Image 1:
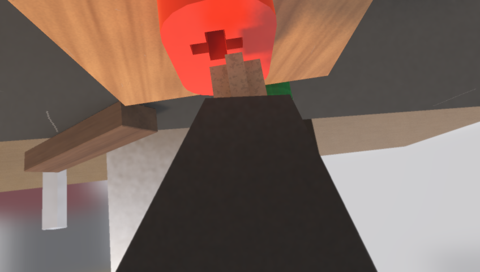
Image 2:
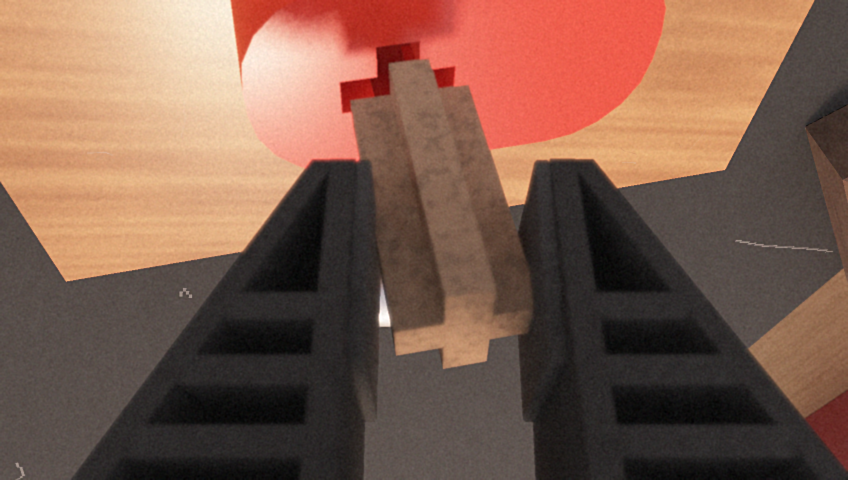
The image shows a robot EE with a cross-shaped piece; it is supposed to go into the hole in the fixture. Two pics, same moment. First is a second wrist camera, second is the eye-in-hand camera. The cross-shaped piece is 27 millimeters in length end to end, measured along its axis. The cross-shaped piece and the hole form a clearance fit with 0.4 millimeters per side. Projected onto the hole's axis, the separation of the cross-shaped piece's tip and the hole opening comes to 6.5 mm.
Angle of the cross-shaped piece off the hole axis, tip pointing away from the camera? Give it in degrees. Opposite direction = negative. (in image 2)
+1
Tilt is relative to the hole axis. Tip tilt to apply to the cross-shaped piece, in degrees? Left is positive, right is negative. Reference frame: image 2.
+2°
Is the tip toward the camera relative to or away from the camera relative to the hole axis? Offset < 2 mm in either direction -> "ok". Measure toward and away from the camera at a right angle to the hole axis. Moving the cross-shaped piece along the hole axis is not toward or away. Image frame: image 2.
Toward
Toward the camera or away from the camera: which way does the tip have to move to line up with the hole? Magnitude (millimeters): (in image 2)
Away, 4 mm
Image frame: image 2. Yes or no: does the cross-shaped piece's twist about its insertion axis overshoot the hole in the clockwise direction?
No
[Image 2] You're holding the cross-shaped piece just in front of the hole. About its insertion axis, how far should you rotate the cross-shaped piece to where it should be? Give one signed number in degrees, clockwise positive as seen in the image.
+2°
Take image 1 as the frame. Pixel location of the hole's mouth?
(217, 46)
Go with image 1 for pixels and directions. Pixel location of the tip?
(235, 66)
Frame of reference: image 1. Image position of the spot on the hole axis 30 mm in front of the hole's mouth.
(234, 161)
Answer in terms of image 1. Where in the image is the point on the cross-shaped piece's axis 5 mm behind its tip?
(238, 84)
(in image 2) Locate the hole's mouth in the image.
(398, 90)
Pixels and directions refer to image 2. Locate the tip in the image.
(410, 106)
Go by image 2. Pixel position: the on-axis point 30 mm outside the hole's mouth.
(465, 313)
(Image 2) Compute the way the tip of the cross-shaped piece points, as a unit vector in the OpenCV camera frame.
[-0.19, -0.80, 0.57]
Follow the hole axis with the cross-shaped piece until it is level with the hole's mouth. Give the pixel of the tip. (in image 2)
(397, 65)
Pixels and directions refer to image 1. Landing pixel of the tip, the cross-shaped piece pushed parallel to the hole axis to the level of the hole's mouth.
(231, 44)
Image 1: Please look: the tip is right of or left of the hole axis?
Right
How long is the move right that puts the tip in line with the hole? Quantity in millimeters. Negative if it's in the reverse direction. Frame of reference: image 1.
-4
